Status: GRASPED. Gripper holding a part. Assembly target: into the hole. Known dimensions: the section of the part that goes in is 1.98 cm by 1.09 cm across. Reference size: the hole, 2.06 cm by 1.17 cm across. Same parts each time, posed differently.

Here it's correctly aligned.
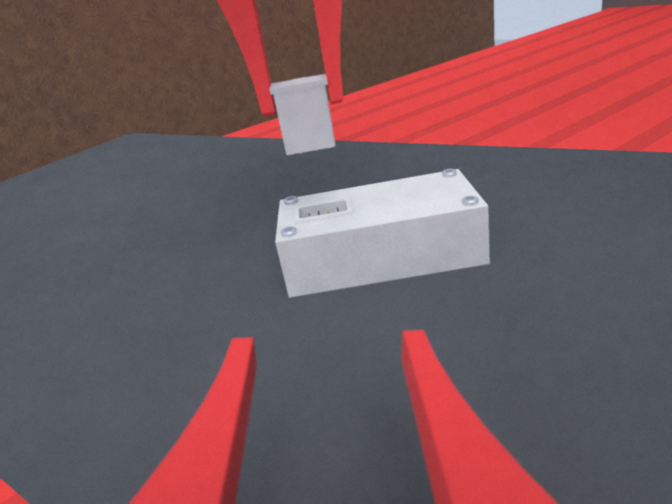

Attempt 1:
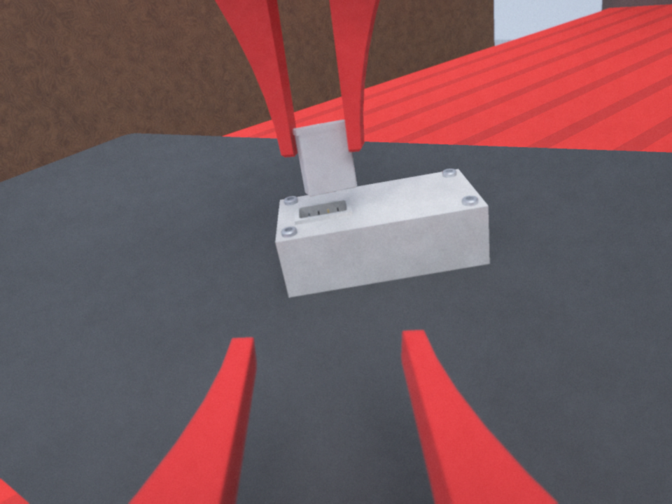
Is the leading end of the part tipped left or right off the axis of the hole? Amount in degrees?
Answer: left, 1 deg
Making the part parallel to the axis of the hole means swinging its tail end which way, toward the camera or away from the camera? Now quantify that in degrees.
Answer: toward, 10 deg
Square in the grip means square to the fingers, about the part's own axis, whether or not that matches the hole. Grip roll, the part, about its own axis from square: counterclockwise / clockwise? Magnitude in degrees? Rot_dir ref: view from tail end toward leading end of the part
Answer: counterclockwise, 25 deg
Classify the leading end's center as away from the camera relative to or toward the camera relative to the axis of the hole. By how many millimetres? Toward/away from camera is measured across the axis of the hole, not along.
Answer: toward, 7.0 mm
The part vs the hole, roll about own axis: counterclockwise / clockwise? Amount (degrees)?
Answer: counterclockwise, 12 deg
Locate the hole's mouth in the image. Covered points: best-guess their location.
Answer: (322, 209)

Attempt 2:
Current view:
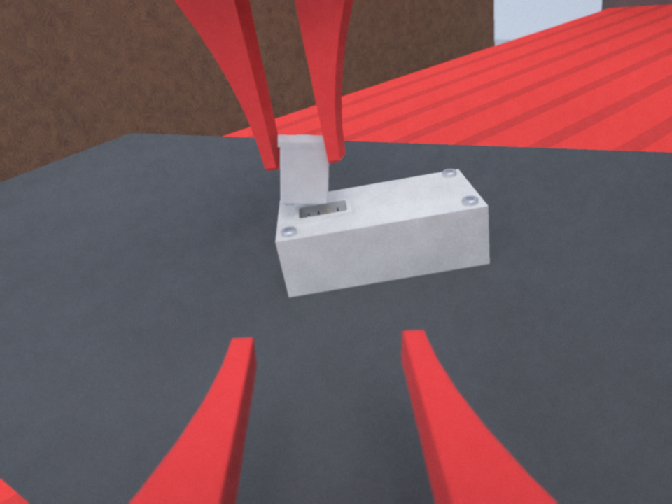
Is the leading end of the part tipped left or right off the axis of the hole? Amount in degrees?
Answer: left, 12 deg
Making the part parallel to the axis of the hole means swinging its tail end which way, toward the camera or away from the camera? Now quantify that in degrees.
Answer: 0 deg
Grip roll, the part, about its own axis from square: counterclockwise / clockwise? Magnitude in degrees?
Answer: counterclockwise, 20 deg
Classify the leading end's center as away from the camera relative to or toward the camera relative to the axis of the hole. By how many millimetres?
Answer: away, 2.4 mm
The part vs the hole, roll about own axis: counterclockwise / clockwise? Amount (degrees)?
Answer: counterclockwise, 2 deg
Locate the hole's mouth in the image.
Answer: (322, 209)

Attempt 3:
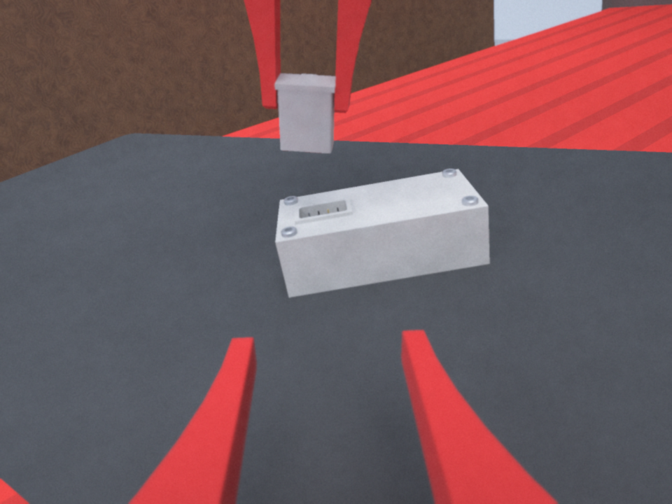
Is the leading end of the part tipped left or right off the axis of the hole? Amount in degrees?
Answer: left, 10 deg
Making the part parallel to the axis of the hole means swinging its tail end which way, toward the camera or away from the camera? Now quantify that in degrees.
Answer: away, 10 deg
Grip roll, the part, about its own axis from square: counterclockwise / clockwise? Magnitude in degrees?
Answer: 0 deg
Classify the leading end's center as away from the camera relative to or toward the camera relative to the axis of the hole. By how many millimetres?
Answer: toward, 4.8 mm
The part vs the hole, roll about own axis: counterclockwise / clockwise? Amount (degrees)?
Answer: clockwise, 9 deg
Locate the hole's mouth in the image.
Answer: (322, 209)

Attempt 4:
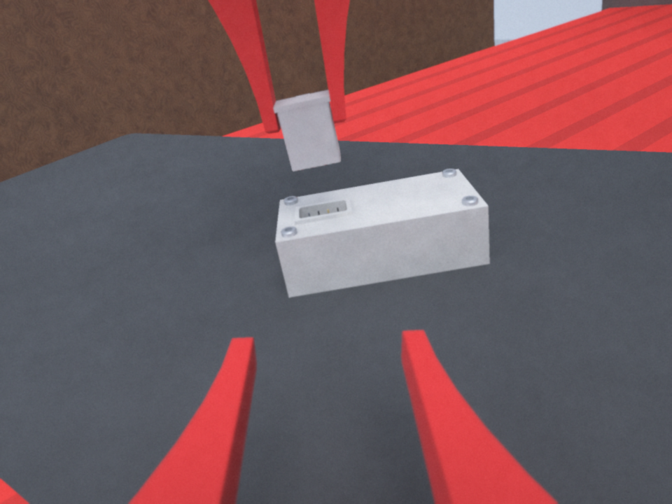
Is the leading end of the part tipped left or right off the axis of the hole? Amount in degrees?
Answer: right, 2 deg
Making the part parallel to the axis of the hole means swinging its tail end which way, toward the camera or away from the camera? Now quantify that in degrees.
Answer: 0 deg
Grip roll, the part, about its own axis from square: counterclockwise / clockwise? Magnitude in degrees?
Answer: 0 deg
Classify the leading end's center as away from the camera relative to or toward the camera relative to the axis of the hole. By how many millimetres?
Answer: toward, 1.8 mm
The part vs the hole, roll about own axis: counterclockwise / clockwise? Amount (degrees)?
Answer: clockwise, 3 deg
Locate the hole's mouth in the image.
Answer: (322, 209)

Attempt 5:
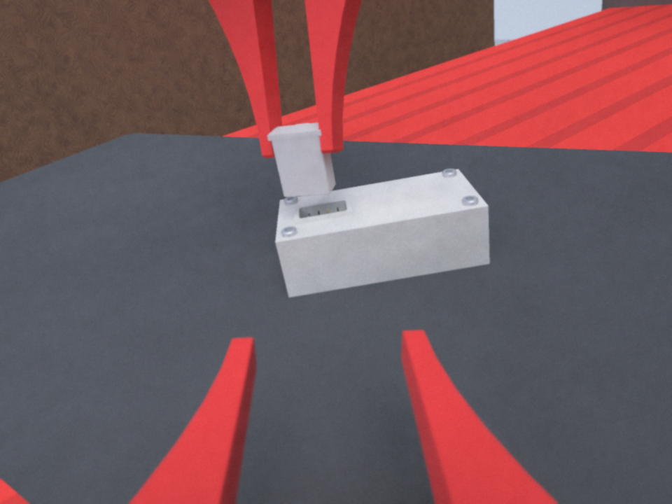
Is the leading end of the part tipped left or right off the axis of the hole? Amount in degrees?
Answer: 0 deg
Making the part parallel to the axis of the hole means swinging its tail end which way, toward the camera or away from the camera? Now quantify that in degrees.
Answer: 0 deg
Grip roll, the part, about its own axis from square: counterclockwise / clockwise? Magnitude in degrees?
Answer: counterclockwise, 11 deg
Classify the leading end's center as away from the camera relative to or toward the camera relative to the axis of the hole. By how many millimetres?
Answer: toward, 3.8 mm
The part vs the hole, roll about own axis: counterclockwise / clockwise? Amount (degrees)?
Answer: clockwise, 16 deg
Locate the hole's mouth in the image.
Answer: (322, 209)

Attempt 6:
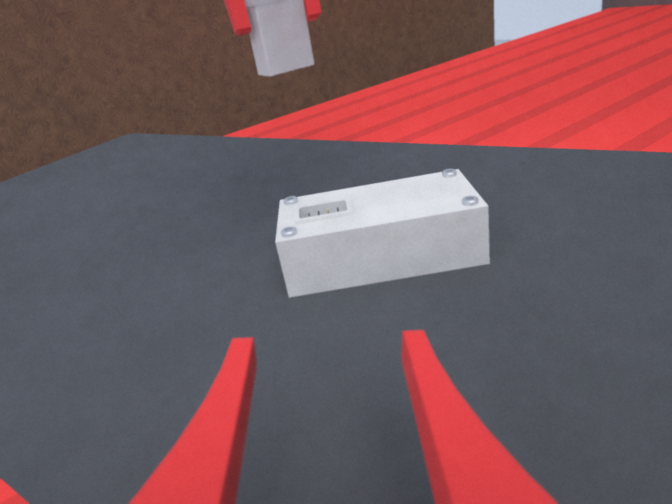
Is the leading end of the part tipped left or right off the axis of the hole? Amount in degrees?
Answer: 0 deg
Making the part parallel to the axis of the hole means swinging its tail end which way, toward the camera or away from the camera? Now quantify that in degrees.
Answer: 0 deg
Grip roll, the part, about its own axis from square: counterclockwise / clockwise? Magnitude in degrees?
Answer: counterclockwise, 15 deg
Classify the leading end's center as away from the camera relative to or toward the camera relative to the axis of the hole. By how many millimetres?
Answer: away, 5.1 mm
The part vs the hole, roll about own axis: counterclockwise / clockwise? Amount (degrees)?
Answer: counterclockwise, 30 deg
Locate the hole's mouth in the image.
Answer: (322, 209)
